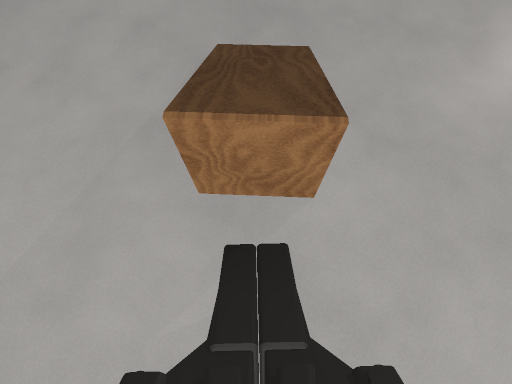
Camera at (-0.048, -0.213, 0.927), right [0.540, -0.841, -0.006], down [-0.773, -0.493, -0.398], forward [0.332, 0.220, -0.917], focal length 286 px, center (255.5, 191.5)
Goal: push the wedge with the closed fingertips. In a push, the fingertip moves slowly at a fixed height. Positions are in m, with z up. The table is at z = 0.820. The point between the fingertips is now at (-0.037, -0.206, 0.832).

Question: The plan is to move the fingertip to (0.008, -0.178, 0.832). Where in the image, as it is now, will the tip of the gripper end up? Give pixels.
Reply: (258, 136)

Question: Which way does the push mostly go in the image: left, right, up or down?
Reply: up

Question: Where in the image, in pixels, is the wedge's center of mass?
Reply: (259, 111)

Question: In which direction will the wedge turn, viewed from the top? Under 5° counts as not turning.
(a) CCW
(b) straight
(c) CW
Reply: b
